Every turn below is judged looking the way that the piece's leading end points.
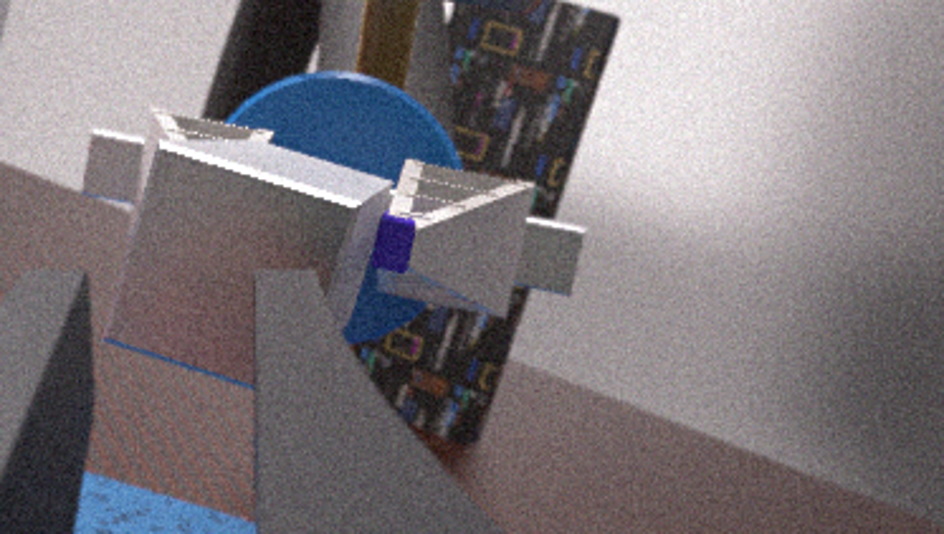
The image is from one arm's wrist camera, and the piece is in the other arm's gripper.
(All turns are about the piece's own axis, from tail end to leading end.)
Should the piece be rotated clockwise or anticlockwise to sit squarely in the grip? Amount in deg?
clockwise, 6°

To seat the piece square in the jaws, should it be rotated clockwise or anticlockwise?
clockwise
